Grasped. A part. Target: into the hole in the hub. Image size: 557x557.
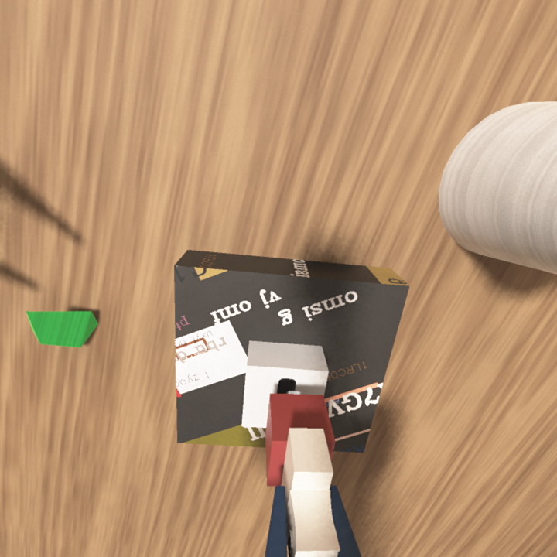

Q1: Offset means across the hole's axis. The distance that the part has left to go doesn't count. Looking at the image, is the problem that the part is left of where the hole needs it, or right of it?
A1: It's right of it.
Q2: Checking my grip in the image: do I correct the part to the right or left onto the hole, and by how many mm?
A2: Left, 2.7 mm
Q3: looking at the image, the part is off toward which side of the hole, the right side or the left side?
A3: the right side
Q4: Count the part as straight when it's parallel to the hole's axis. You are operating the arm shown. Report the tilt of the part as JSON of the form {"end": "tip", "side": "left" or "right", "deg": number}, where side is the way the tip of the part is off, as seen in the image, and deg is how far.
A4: {"end": "tip", "side": "left", "deg": 2}
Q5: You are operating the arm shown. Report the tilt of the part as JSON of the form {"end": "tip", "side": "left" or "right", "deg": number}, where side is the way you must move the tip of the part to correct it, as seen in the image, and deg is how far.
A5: {"end": "tip", "side": "right", "deg": 2}
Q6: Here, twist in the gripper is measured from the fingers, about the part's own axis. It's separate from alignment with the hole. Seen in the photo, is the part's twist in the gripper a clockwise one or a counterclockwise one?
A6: It's a clockwise twist.
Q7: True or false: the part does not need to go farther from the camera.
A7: True
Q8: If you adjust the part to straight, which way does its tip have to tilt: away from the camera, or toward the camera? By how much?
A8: Away from the camera, 2 degrees
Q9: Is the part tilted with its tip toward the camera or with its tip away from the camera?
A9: It's tilted 2° with its tip toward the camera.
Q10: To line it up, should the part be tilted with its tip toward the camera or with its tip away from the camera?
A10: Tilt it 2° with its tip away from the camera.
